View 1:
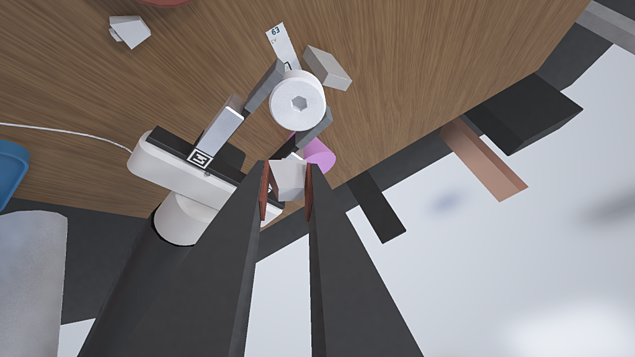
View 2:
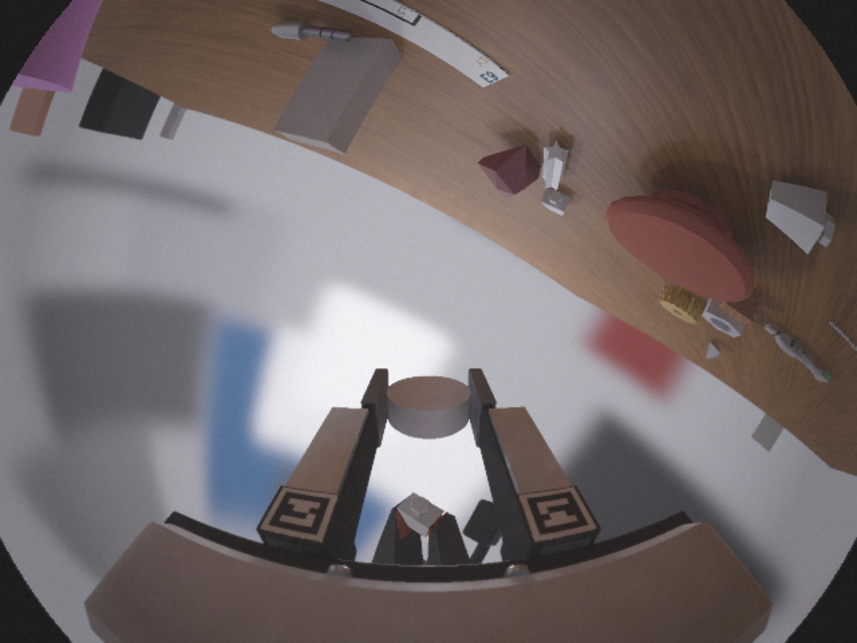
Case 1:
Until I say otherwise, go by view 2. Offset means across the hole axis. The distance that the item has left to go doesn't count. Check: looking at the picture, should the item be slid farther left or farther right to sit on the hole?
Farther right
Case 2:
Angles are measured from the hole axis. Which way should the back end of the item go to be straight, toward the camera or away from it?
Toward the camera, by 11°.
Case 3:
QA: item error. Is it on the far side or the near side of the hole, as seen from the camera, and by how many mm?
Near side, 18.0 mm
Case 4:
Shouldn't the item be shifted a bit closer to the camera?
No
